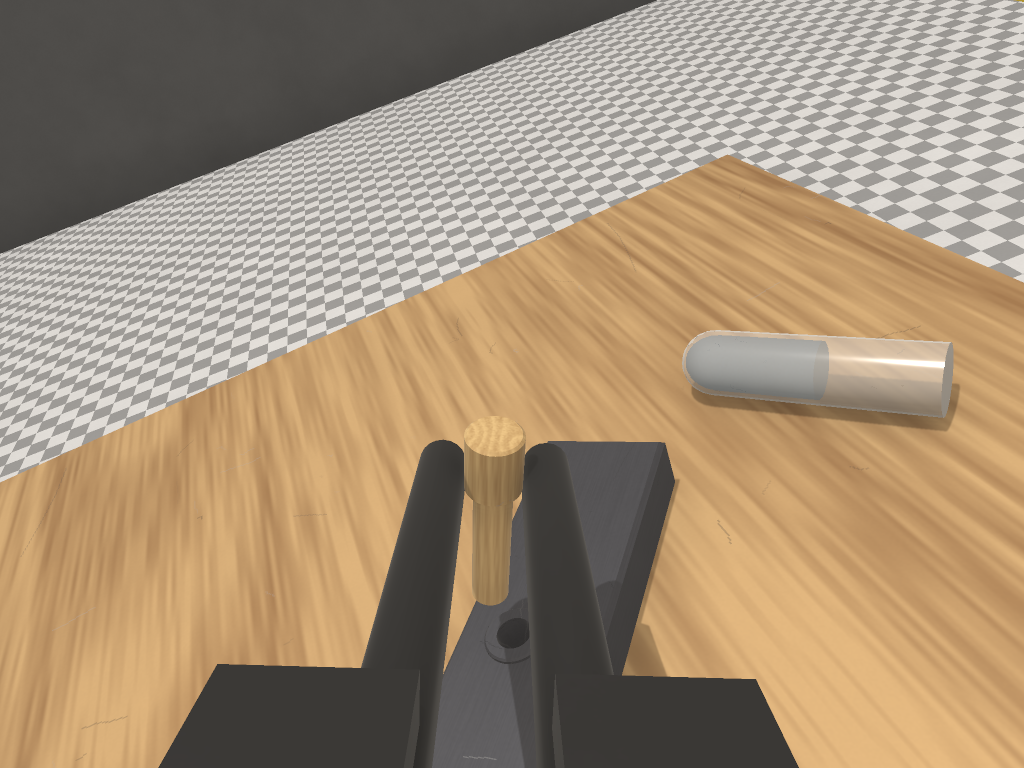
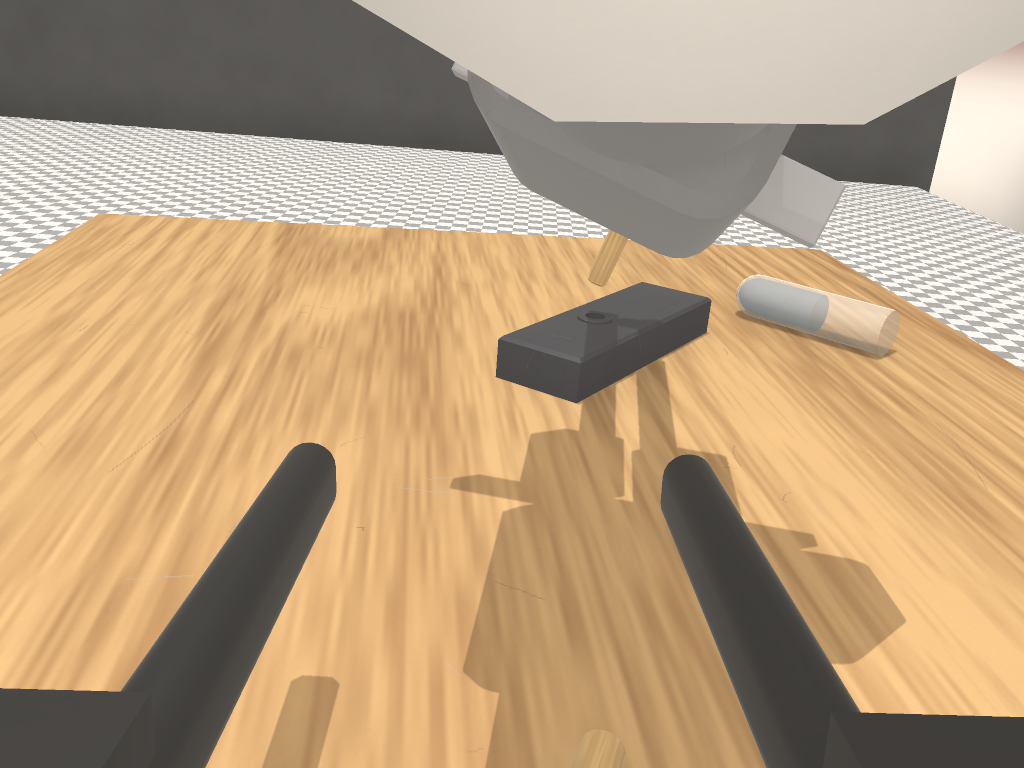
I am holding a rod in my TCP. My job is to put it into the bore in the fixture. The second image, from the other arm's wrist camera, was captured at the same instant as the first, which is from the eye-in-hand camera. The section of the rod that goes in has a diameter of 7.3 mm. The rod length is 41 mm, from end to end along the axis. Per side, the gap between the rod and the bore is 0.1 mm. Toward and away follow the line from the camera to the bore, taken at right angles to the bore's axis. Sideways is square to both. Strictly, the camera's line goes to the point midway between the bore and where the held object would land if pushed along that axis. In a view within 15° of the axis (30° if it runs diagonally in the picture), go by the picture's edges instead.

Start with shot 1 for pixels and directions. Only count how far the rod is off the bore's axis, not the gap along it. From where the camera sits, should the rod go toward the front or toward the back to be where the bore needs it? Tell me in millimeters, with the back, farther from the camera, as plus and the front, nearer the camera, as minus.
-1.5 mm
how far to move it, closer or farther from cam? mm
closer, 1.5 mm
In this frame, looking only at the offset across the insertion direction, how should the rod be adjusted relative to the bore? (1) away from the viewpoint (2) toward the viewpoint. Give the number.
2
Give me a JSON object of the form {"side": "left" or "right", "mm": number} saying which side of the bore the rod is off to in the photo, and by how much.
{"side": "left", "mm": 0.8}
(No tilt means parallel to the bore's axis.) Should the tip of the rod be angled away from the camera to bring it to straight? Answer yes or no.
no
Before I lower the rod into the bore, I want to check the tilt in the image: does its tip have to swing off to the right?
Yes
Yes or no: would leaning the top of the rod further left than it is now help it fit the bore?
yes
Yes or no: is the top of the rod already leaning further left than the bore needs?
no
